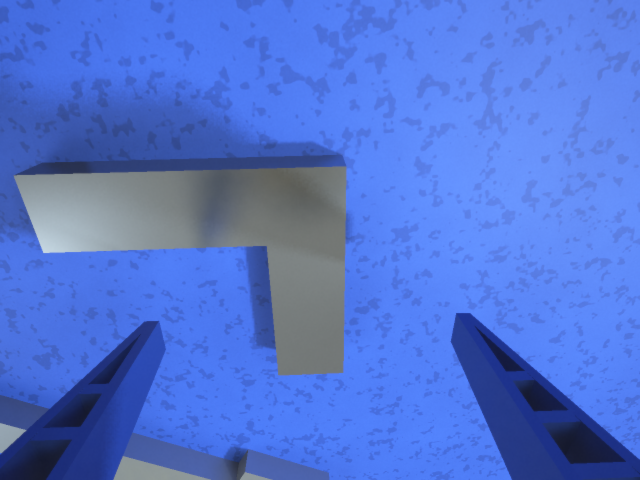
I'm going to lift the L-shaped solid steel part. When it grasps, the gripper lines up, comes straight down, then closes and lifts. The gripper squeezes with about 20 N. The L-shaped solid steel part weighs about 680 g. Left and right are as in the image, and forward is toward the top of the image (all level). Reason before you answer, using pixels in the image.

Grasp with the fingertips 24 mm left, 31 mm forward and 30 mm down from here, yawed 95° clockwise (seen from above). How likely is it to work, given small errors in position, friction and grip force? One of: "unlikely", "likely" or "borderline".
Open fingertips: (241, 316) and (236, 64)
Their height above the table: 19 mm
Way in: clear.
Between the pads: nothing. They close 3 mm short of it.
Answer: unlikely
